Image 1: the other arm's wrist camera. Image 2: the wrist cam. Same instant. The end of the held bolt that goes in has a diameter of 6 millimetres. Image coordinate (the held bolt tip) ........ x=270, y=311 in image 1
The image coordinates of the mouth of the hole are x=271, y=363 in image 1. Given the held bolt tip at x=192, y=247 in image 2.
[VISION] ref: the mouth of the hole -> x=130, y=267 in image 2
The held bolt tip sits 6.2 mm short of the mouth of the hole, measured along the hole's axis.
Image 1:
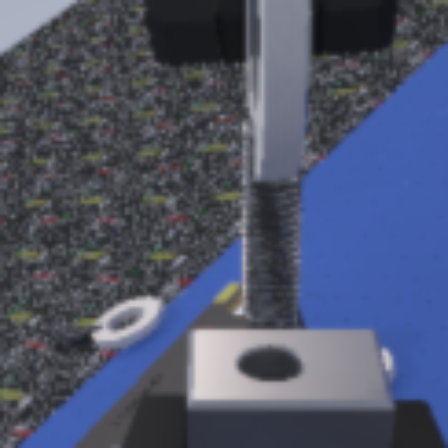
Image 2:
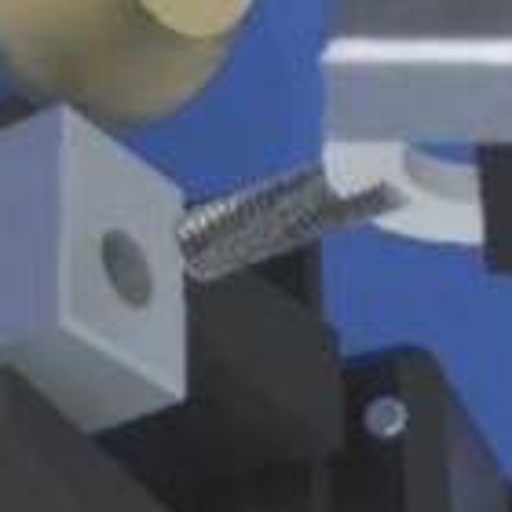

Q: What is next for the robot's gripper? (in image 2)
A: It's lined up and straight, so slide it straight in.

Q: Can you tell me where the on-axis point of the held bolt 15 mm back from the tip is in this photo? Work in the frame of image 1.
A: x=272, y=170

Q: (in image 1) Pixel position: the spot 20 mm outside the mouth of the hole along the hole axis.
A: x=277, y=181

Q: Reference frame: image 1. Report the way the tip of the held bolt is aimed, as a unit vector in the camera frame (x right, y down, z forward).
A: [0.03, 0.79, 0.61]

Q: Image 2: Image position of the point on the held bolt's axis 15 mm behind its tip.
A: x=347, y=189

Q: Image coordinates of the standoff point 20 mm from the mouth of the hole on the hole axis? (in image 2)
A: x=331, y=187

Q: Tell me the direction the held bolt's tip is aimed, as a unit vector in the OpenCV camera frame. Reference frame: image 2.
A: [-0.88, 0.27, 0.39]

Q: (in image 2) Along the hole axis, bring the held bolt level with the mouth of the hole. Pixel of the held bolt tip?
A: x=132, y=271

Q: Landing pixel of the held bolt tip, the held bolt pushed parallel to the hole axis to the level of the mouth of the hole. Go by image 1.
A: x=268, y=364

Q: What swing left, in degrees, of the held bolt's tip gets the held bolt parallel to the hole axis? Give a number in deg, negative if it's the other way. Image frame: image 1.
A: 1
